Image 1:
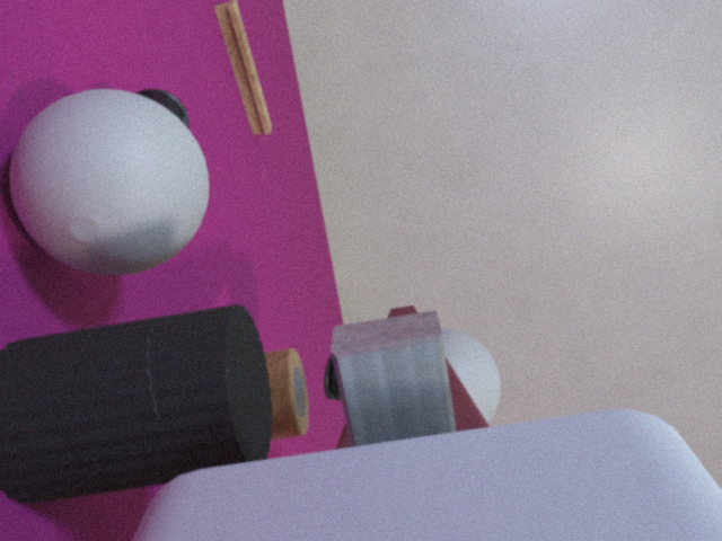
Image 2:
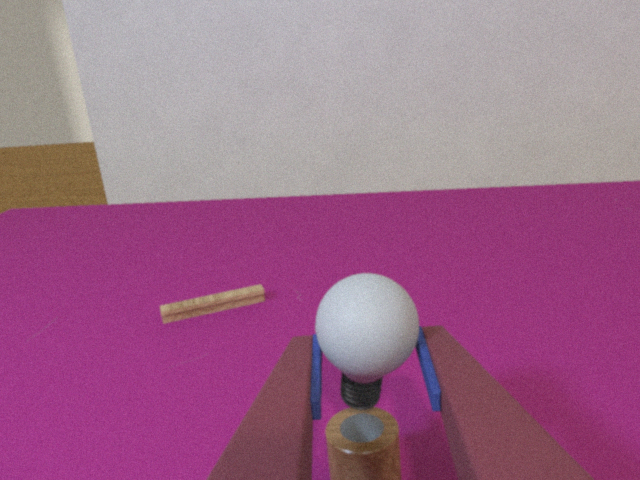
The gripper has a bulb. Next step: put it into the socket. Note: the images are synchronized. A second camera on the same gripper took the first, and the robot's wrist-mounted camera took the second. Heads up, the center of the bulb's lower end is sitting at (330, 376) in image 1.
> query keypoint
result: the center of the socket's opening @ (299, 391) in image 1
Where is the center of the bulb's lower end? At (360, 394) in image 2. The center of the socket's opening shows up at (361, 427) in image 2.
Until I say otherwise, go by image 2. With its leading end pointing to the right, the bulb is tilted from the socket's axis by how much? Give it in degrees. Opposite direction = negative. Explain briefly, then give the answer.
Leading end at (360, 394)
30 mm back along its center line: (367, 318)
If it were straight, that would be at (352, 302)
The difference has a component of 13.1 px to the right
At about 3.73 px/mm, that's 13.1 / 3.73 = 3.5 mm
Its rear end leans asin(3.5 / 30) = 7° that way, so its leading end points to the left
Answer: -7
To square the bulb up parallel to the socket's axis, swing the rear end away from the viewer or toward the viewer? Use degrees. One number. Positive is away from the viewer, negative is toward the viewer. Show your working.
If it were straight, the bulb would be seen about 55° from end-on
It's seen about 40° from end-on
Its rear end leans 55 - 40 = 15° toward the viewer, so its leading end points away from the viewer
Answer: 15
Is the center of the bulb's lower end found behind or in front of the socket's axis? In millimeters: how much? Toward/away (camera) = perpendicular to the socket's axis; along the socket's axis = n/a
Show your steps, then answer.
Image 2: leading end at (360, 394), socket at (361, 427)
Image 1: leading end at (330, 376), socket at (299, 391)
Let g be the gap along the axis, d the offset away from image 2's camera, and s the offset to the right in image 2
s ≈ 0.3 mm
In image 2 it looks 9.1 mm out along the axis: 0.78 g + 0.62 d = 9.1
In image 1 it looks 8.1 mm out along the axis: 0.98 g + 0.16 d + 0.09 s = 8.1
Solving: g = 7.4 mm, d = 5.4 mm
Answer: behind, 5.4 mm
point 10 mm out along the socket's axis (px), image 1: (340, 384)
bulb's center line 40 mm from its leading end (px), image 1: (494, 390)
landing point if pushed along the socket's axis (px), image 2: (361, 415)
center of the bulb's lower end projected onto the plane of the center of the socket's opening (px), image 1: (301, 380)
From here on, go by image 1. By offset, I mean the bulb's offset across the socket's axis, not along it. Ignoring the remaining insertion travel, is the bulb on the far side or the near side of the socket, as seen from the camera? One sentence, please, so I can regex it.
It is on the far side.
